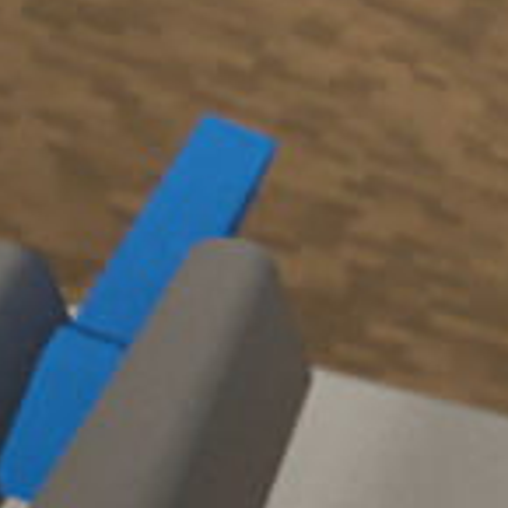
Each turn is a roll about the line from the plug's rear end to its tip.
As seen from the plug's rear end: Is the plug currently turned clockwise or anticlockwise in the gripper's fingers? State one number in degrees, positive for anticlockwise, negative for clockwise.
-32
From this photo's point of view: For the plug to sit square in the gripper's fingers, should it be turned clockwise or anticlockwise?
Anticlockwise
